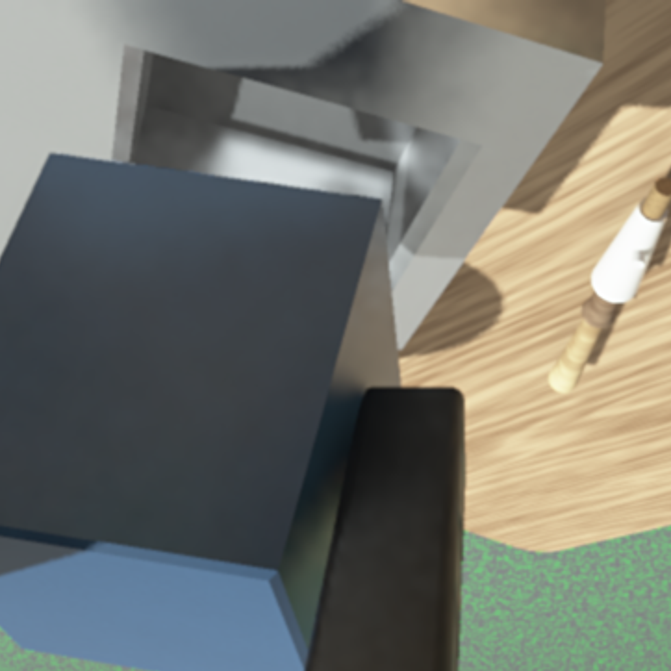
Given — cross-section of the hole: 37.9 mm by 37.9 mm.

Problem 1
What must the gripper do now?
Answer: Swing the held part's back end 7° to the right and 6° away from the viewer, pivoting on its leading end. Twist it 20° clockwise, as seen from its back end. Move the held part 2.2 mm to the right and 5.2 mm away from the viewer. Then slide it straight in.
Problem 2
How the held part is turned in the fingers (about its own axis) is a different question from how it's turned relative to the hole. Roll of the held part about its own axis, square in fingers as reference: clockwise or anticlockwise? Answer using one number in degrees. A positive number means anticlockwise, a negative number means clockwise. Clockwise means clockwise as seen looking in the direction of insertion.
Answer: -1
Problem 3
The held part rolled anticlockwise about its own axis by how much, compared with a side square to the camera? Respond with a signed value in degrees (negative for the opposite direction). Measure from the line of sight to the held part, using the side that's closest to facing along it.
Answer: 21
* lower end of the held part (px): [245, 275]
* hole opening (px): [278, 190]
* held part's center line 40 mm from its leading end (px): [142, 576]
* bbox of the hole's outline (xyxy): [119, 60, 461, 287]
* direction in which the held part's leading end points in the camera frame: [0.17, -0.86, 0.48]
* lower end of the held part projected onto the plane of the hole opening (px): [264, 164]
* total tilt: 10°
